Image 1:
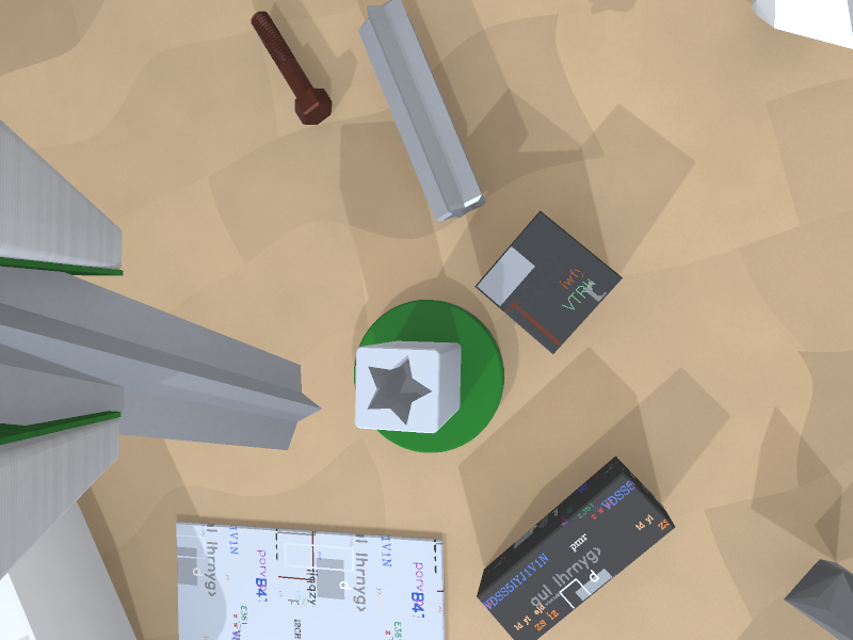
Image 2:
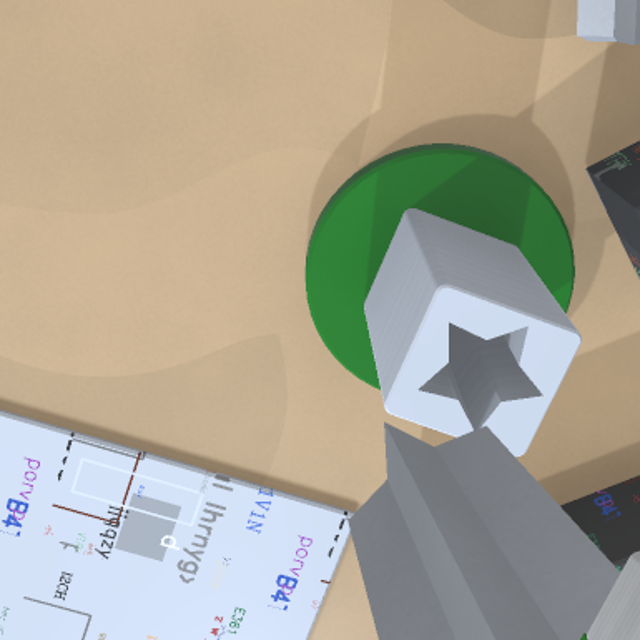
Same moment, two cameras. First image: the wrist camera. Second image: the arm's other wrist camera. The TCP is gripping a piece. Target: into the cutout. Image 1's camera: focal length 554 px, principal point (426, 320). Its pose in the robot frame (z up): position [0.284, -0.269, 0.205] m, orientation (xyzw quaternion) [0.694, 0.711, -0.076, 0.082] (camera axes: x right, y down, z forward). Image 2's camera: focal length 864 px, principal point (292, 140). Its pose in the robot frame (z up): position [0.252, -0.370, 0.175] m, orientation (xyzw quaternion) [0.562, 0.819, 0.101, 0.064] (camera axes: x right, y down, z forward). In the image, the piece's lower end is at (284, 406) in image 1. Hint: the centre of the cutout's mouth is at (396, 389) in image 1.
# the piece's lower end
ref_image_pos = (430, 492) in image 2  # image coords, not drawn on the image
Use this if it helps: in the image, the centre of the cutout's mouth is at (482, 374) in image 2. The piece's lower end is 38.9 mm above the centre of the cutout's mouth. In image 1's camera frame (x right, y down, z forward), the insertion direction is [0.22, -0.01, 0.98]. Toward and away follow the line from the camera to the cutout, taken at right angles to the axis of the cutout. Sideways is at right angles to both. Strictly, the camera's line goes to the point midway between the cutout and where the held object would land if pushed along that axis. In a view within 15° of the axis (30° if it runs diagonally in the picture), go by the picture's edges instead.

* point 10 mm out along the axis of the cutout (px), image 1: (386, 393)
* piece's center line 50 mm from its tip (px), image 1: (118, 367)
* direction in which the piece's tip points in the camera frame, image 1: [0.27, 0.27, 0.92]
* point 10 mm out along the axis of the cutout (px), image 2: (497, 406)
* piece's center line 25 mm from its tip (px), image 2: (485, 593)
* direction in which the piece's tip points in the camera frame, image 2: [-0.04, 0.04, 1.00]
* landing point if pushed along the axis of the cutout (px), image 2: (391, 341)
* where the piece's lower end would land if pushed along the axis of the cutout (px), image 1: (344, 386)
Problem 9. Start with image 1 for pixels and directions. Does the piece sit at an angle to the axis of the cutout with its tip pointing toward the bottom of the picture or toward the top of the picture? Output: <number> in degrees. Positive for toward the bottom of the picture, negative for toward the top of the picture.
16
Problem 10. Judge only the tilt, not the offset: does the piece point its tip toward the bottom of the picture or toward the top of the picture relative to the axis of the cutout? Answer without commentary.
down
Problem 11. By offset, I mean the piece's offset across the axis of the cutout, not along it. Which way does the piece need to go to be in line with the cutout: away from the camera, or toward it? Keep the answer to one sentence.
It needs to go toward the camera.
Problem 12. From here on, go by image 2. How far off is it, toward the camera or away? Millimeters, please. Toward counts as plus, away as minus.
+11 mm
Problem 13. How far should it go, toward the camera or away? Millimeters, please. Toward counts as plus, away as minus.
-11 mm
